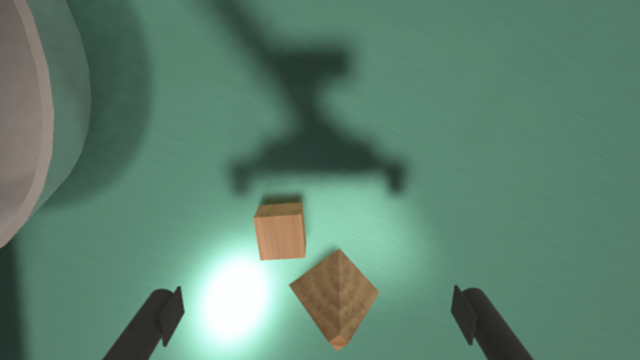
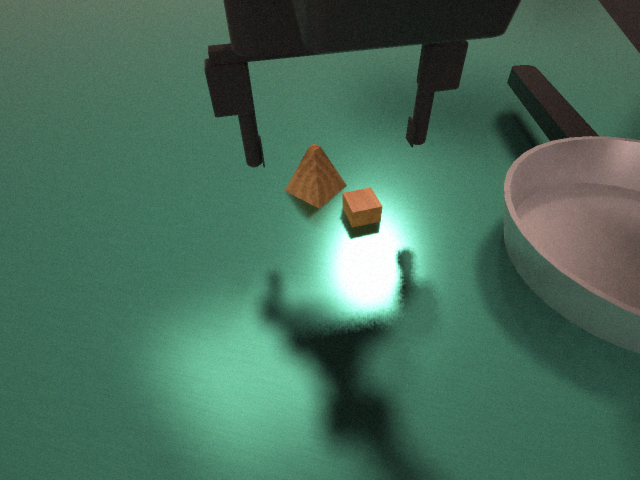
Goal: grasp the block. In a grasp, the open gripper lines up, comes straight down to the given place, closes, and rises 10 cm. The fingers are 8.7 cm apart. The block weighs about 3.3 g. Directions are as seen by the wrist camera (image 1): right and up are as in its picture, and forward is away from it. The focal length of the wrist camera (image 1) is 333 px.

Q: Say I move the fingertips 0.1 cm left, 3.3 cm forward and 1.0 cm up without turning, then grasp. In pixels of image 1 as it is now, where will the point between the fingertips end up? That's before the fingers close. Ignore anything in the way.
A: (315, 246)

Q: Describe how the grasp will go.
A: The fingers miss it, and close on air.
